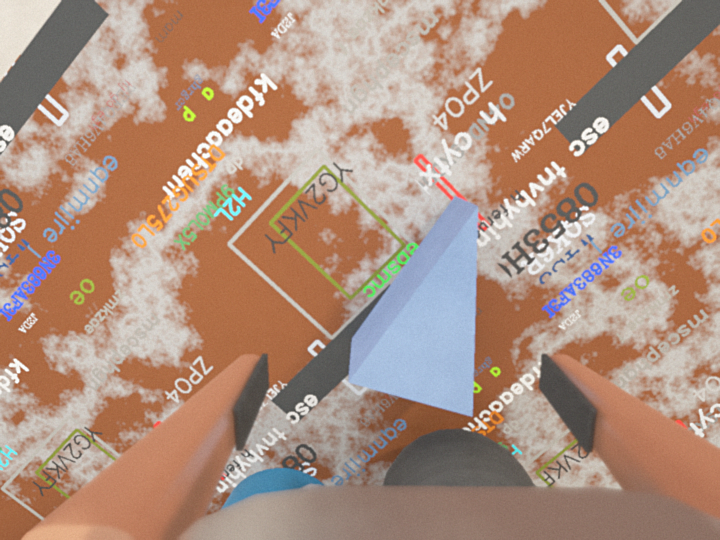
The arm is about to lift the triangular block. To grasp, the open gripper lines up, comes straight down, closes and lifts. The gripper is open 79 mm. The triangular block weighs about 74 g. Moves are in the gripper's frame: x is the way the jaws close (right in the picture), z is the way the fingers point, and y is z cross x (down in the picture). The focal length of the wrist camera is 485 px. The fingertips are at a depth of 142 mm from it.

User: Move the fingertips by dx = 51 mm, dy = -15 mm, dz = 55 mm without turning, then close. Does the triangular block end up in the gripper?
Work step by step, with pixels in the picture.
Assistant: Open fingertips: (422, 276) and (624, 275)
Their height above the table: 24 mm
Way in: a finger hits the triangular block at (427, 303).
Answer: No
